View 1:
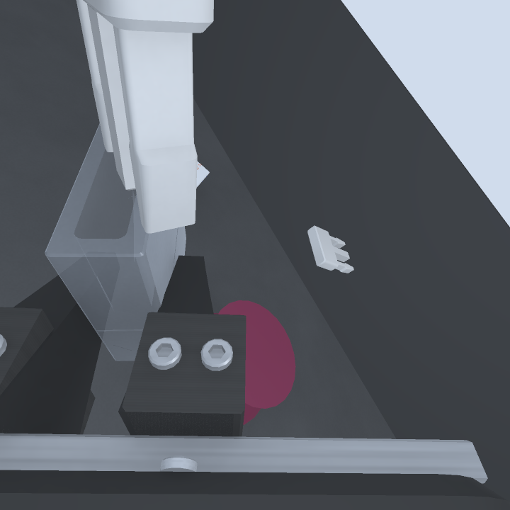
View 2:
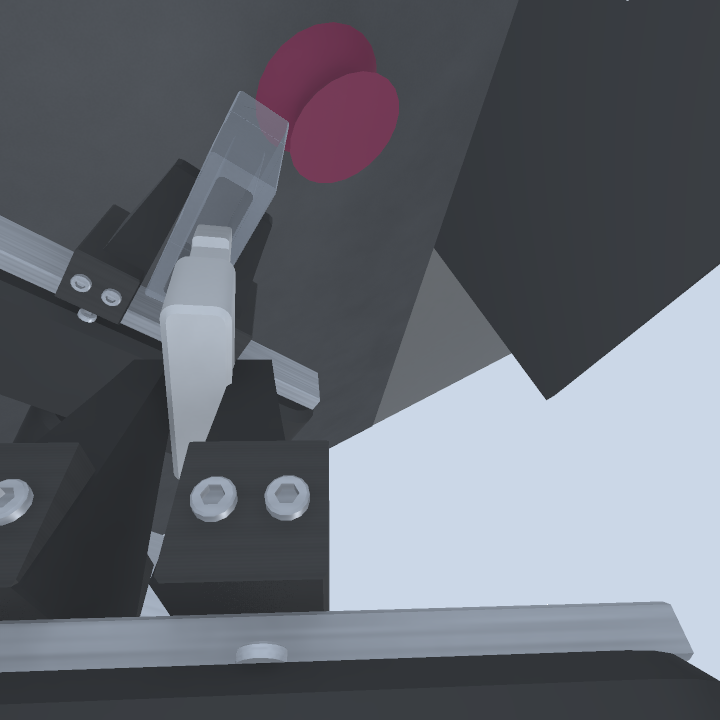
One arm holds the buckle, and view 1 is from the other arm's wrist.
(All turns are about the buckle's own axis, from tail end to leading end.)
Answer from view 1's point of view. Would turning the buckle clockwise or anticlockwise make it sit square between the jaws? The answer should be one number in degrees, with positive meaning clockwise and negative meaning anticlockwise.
-7

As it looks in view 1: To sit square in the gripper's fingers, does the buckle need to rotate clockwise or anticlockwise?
Anticlockwise

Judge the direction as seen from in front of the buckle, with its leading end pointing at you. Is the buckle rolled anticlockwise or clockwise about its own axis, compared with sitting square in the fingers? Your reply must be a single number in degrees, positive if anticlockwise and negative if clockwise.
+7

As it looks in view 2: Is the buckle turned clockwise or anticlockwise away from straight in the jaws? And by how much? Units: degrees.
7 degrees clockwise
